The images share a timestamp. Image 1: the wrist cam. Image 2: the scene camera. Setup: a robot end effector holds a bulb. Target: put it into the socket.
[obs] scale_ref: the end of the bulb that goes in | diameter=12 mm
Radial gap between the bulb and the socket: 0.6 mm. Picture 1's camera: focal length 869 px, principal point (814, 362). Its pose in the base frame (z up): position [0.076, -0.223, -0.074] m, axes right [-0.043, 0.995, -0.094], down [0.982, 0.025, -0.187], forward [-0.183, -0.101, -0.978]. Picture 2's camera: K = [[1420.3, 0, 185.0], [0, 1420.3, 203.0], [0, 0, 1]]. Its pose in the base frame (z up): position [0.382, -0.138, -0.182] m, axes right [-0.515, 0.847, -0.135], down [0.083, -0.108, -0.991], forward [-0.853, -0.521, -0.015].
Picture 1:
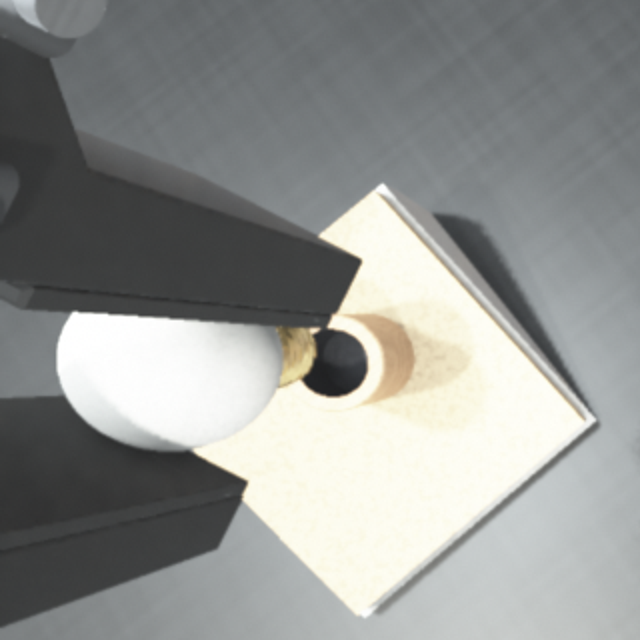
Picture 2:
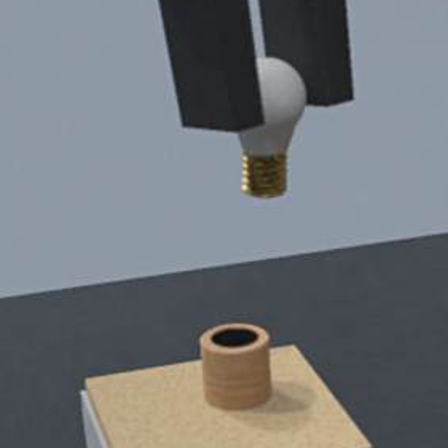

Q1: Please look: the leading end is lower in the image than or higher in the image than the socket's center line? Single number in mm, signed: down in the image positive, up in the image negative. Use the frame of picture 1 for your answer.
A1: -3.6

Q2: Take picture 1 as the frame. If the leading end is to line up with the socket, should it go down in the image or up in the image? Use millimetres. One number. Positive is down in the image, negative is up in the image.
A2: 3.6

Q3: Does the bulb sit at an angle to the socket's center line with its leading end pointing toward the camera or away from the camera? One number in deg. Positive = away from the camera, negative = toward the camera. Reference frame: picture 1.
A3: 3

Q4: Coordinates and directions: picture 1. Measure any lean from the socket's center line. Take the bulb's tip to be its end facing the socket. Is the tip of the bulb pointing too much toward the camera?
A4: No

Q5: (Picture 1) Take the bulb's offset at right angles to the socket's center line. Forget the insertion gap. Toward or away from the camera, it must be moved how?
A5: Away from the camera

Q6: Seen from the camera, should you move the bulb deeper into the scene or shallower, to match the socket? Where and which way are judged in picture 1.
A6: Deeper
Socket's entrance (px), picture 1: (332, 363)
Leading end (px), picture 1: (272, 348)
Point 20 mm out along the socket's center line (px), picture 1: (280, 370)
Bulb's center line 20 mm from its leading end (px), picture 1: (200, 357)
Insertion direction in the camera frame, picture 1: [-0.12, -0.06, 0.99]
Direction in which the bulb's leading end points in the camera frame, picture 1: [-0.18, -0.07, 0.98]
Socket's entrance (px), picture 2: (234, 337)
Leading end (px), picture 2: (264, 190)
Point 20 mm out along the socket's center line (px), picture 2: (230, 269)
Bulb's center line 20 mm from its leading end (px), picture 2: (265, 117)
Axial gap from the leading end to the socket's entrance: 41.3 mm
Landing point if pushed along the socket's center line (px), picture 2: (271, 335)
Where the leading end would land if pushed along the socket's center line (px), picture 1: (380, 338)
